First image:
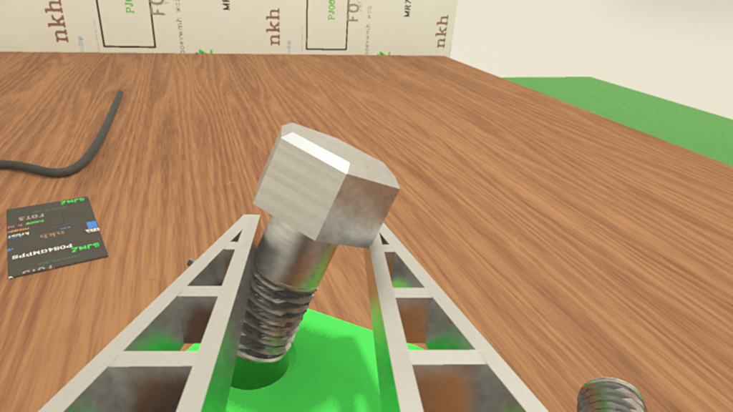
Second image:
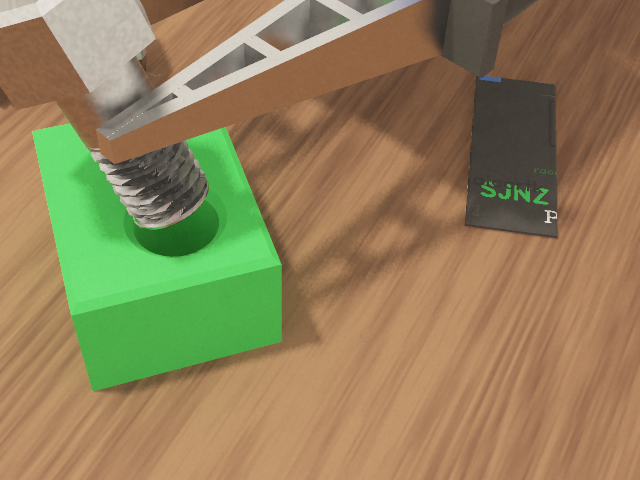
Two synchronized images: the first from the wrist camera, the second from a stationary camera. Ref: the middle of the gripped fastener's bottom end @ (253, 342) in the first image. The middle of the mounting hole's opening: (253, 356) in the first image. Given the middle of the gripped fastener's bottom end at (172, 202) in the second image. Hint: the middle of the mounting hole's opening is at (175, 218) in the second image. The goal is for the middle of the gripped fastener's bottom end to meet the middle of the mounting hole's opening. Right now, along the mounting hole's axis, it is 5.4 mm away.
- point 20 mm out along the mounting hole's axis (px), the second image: (167, 157)
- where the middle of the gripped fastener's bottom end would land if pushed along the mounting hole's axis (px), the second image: (174, 218)
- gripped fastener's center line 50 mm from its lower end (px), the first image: (326, 184)
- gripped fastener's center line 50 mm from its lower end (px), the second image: (59, 19)
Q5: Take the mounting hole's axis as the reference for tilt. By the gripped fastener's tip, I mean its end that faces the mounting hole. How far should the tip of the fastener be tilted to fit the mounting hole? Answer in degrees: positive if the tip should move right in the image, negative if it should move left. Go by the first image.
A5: +24°
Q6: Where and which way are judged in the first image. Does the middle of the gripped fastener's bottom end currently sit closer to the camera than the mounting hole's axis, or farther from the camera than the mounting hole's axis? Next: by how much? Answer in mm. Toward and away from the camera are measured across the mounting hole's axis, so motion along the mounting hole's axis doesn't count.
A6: 0.0 mm
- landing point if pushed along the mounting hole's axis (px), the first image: (254, 356)
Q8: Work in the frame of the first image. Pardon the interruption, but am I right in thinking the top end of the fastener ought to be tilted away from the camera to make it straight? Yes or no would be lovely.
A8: No
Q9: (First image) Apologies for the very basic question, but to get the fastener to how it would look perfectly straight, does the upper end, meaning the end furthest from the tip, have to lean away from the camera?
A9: No
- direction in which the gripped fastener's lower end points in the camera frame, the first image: [-0.43, 0.88, 0.22]
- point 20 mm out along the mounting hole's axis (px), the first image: (250, 300)
